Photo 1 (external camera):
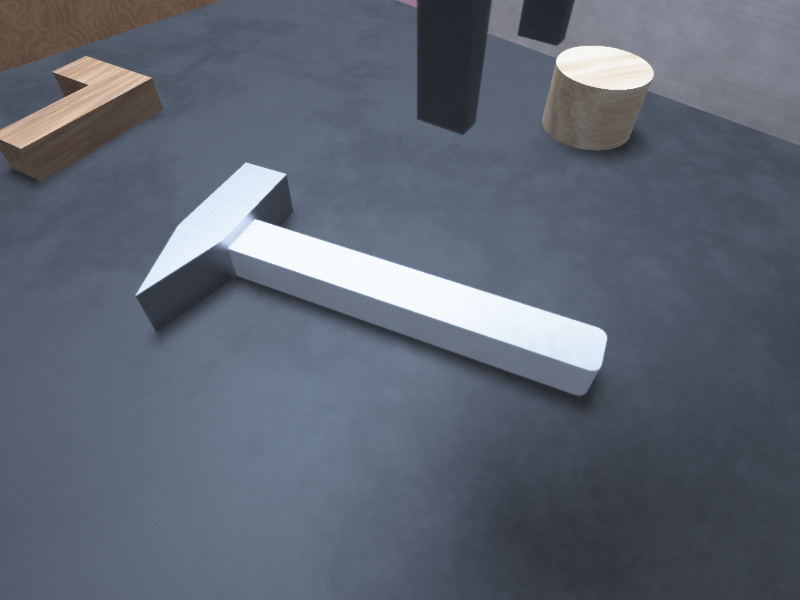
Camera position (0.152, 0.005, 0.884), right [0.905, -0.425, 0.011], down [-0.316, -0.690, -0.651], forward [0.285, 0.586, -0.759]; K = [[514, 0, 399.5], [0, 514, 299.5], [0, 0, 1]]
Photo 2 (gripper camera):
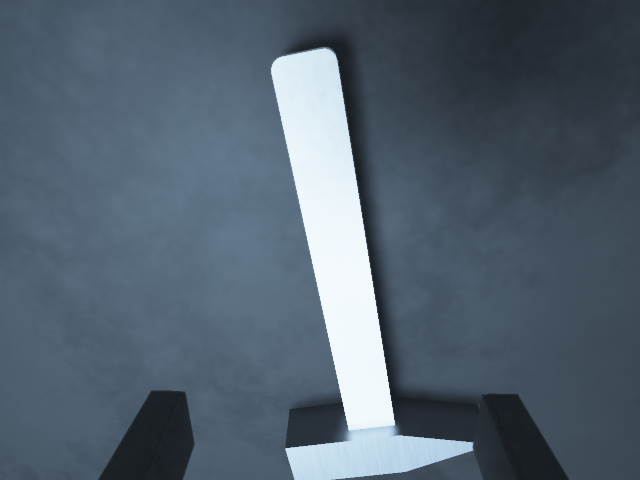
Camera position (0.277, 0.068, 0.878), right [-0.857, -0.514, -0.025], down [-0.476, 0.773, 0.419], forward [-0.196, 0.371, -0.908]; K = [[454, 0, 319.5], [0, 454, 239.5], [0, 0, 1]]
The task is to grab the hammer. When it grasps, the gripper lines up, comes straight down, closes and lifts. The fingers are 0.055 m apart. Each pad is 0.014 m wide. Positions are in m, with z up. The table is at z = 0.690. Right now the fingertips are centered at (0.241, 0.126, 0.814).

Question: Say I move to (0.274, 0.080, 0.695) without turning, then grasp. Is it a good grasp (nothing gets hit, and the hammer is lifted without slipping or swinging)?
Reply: No

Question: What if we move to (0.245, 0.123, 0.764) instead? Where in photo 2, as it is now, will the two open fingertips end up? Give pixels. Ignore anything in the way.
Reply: (229, 274) and (421, 274)

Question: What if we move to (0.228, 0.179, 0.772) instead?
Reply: (195, 437) and (364, 439)

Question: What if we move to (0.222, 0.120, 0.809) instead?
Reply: (292, 420) and (563, 423)
